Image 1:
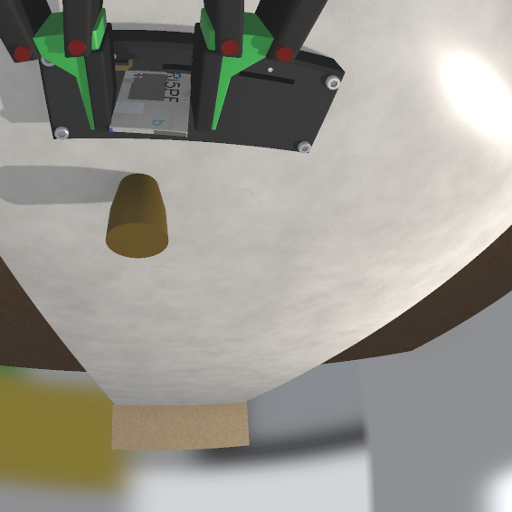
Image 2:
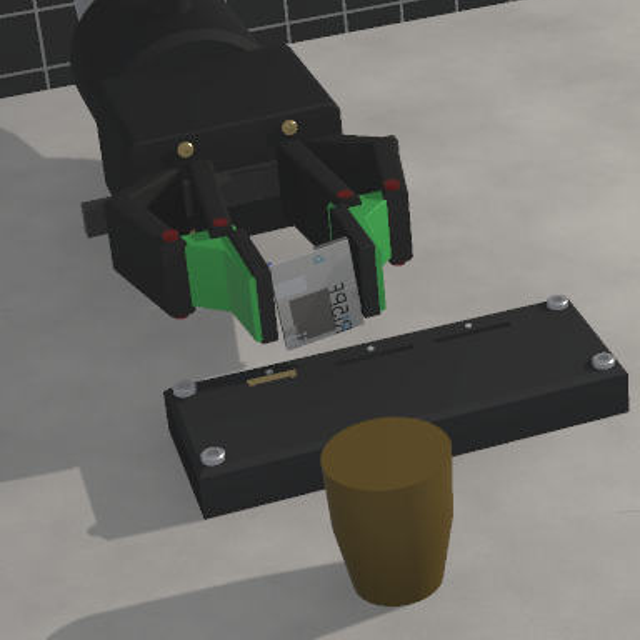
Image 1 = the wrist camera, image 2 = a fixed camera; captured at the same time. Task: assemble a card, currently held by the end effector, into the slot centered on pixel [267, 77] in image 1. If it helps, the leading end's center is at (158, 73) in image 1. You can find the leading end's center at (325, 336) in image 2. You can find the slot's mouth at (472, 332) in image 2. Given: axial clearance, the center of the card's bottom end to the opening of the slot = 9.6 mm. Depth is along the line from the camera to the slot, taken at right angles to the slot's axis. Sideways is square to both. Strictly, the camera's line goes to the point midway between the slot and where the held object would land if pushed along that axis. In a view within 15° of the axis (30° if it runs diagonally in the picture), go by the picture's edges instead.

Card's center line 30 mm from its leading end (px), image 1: (148, 127)
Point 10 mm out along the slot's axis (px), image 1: (274, 89)
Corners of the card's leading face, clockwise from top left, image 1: (126, 70), (191, 74), (191, 78), (126, 74)
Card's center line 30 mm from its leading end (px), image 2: (308, 256)
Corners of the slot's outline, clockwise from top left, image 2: (433, 339), (508, 321), (511, 325), (435, 343)
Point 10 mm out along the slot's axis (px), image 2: (470, 304)
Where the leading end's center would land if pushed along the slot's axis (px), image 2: (328, 363)
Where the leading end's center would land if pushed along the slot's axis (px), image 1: (158, 63)
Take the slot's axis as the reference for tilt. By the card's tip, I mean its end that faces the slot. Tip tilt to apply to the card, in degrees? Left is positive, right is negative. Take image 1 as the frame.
+9°
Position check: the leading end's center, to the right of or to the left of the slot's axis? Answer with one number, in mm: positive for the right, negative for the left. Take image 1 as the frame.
-40
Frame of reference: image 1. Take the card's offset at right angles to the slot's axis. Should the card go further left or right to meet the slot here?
right
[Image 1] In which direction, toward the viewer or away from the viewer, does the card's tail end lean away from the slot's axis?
Away
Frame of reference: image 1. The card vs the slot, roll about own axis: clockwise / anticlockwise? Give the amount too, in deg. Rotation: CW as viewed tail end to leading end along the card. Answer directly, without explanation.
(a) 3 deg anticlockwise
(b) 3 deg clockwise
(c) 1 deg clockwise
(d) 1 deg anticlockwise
a
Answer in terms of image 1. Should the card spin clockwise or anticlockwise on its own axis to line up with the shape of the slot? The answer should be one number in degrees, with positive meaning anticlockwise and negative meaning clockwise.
-3
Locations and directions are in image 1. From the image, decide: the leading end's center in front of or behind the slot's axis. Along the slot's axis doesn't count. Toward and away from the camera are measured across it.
In front
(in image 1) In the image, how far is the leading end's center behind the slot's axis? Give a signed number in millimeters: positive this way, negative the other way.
-20
